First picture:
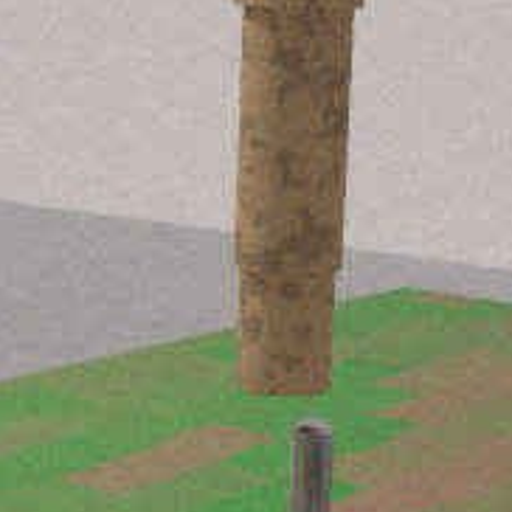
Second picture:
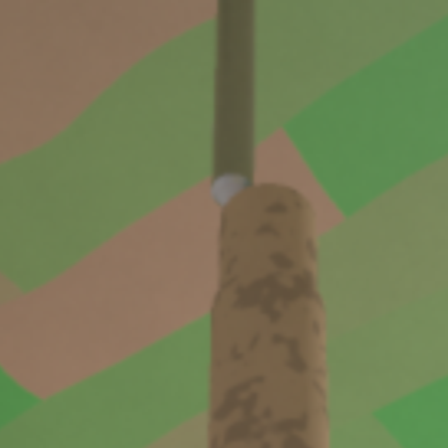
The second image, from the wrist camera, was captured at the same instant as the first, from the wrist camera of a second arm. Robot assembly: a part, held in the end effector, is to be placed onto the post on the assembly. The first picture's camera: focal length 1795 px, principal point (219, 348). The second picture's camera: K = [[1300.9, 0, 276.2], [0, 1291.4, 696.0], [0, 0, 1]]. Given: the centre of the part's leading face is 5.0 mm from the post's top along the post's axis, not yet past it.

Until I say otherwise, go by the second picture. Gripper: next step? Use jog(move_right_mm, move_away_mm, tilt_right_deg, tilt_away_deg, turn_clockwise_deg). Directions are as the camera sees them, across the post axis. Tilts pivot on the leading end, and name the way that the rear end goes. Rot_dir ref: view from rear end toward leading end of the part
jog(-4.4, 0.5, 0, 0, 0)
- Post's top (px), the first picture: (313, 423)
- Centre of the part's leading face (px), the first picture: (282, 386)
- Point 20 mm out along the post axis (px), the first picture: (320, 267)
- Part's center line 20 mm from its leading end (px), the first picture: (289, 228)
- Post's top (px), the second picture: (232, 196)
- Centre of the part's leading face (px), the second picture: (268, 221)
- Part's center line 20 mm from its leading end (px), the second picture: (268, 341)
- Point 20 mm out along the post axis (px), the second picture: (230, 312)
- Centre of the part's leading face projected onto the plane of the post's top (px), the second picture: (268, 193)
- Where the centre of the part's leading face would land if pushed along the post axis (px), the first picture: (281, 425)
